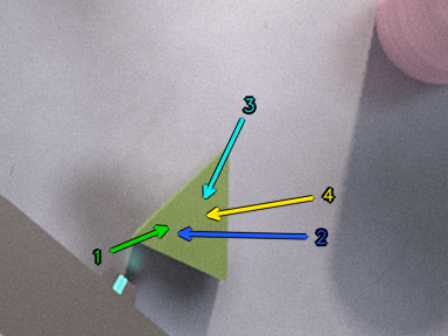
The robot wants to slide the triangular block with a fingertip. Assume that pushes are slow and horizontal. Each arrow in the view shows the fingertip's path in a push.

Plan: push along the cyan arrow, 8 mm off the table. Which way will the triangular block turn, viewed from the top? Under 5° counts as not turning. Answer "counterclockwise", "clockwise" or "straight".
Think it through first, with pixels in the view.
The push goes from [242, 119] to [205, 196].
In the view, it goes mostly down.
The center of mass is at [195, 217].
The push's line passes through the center of mass.
Pushing down, through the center of mass, slides it with almost no turn.
Answer: straight
